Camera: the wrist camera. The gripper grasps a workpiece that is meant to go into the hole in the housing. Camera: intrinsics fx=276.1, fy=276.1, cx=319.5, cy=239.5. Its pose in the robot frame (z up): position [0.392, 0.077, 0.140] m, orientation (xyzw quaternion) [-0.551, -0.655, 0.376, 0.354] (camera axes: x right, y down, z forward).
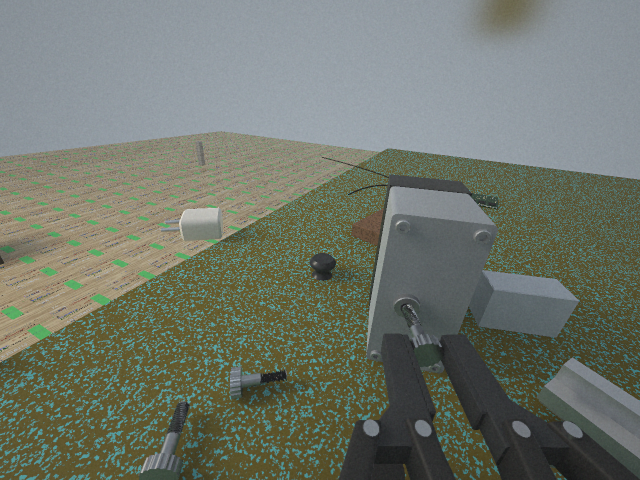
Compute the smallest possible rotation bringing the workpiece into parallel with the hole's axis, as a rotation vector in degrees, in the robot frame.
[0, 0, -12]
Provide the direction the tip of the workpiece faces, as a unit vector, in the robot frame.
[-0.99, -0.14, 0.00]
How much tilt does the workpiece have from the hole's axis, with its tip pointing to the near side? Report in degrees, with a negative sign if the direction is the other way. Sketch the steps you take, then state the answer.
Tip at (407, 308)
20 mm back along its center line: (420, 340)
If it were straight, that would be at (410, 339)
The difference has a component of 1.8 px to the far side
At about 1.71 px/mm, that's 1.8 / 1.71 = 1.1 mm
Its rear end leans asin(1.1 / 20) = 3° that way, so its tip points to the near side
So: +3
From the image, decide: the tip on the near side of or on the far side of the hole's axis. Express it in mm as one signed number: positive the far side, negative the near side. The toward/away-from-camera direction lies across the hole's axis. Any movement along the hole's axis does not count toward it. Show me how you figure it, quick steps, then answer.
Tip at (407, 308), hole at (406, 308)
Gap along the axis ≈ 1.6 mm
Pushed straight in, it lands at (407, 306)
Its miss has a component of 1.9 px to the near side
Scale that way ≈ 1.57 px/mm
Offset = 1.9 / 1.57 = 1.2 mm
So: -1.2
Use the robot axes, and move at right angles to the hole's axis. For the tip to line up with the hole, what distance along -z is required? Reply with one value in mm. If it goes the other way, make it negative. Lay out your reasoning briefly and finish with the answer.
Move right ≈ -0.3 mm, along [0.06, 0.96, 0.27]
Move to the far side ≈ 1.2 mm, along [0.02, 0.27, -0.96]
z: -0.3 × 0.27 + 1.2 × -0.96 = -1.2 mm
So: +1.2
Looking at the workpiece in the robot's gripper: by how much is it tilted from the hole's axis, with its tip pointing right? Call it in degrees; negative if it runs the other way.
-11
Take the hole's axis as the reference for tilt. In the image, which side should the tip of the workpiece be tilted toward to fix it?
Right
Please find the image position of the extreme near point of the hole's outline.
(406, 303)
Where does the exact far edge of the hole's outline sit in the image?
(407, 313)
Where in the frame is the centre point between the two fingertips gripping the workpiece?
(422, 342)
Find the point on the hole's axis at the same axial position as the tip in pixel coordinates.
(407, 310)
